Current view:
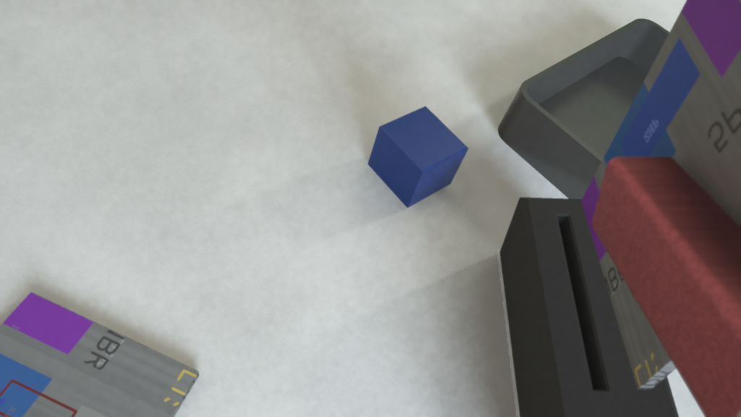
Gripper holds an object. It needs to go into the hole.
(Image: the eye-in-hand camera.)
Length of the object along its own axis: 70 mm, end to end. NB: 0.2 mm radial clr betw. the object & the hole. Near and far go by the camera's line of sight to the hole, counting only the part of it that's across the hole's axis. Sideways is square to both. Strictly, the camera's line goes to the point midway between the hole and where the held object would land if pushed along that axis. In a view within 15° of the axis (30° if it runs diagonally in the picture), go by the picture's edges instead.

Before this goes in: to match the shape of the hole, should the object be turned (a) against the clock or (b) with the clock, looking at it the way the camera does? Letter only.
b
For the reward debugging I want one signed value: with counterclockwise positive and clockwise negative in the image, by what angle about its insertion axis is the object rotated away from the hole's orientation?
2°
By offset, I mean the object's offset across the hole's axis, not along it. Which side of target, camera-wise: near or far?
Near.
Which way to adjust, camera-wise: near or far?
Far.
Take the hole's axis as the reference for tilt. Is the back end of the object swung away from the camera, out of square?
Yes
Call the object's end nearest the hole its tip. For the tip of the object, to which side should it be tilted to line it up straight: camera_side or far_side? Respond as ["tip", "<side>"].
["tip", "far_side"]
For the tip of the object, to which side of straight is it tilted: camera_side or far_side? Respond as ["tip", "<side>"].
["tip", "camera_side"]
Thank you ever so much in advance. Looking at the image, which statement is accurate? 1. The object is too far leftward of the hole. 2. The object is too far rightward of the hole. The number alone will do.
2
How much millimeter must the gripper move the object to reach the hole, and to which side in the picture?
5.1 mm to the left
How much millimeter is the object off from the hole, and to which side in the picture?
5.1 mm to the right
